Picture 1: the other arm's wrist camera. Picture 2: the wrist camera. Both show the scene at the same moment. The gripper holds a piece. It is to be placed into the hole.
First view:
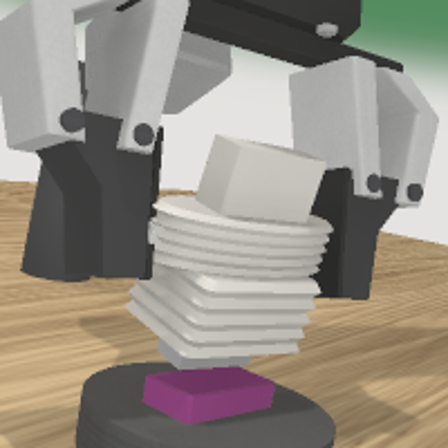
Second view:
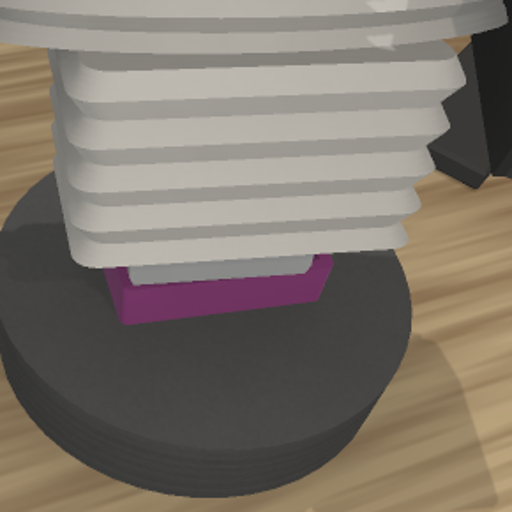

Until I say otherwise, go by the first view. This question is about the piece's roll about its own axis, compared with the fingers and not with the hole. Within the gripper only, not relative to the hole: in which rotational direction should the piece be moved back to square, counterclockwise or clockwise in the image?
Clockwise
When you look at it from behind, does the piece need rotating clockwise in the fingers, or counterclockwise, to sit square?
clockwise
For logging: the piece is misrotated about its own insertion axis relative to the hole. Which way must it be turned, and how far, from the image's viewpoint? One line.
counterclockwise 5 degrees
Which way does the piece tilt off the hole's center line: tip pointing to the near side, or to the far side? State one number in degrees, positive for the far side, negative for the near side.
7
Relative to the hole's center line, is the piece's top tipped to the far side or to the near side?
Near side
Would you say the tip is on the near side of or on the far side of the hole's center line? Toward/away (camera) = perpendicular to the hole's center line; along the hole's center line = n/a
Far side
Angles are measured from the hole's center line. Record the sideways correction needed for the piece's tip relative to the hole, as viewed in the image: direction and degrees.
Right, 9°
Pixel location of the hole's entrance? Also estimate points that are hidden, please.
(212, 379)
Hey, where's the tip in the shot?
(203, 358)
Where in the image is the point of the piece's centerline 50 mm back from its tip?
(270, 156)
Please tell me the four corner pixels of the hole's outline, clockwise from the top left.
(154, 376), (230, 365), (267, 381), (191, 395)
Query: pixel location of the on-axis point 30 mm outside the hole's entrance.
(233, 249)
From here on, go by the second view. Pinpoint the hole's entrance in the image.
(215, 237)
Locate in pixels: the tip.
(212, 259)
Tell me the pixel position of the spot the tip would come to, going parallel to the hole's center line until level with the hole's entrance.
(208, 275)
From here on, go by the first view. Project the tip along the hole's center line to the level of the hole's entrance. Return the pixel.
(201, 368)
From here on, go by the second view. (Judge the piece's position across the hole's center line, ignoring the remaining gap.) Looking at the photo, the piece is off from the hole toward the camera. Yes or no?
Yes
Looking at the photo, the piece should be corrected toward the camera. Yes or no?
No
